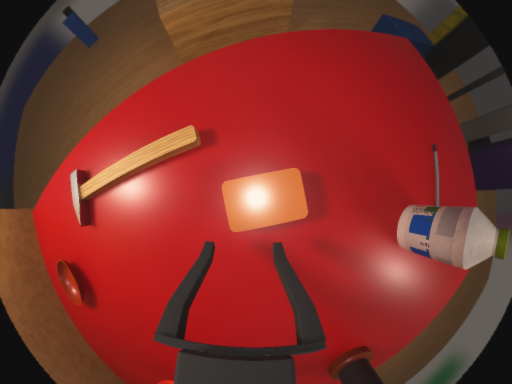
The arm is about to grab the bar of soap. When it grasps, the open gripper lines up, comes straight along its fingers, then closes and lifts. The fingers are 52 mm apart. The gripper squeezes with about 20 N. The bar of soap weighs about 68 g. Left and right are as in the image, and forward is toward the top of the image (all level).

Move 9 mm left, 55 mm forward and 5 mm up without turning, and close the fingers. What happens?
The fingers miss it, and close on air.

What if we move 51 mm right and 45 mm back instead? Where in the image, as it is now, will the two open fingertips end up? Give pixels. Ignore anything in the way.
(270, 288) and (321, 284)
